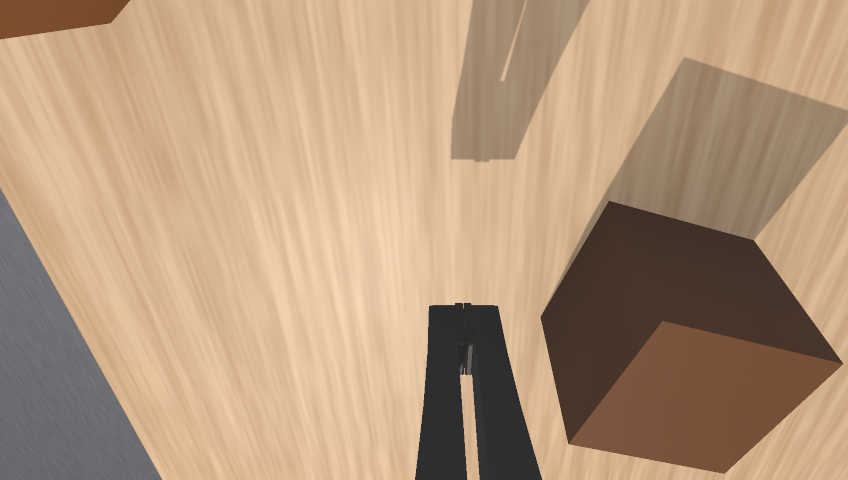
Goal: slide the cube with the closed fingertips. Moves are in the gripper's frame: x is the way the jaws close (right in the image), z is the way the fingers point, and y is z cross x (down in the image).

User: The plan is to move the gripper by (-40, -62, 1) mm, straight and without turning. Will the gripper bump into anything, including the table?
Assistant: No.

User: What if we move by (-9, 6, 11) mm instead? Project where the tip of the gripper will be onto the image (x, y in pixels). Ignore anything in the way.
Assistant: (426, 305)

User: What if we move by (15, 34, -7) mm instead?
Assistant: (513, 419)
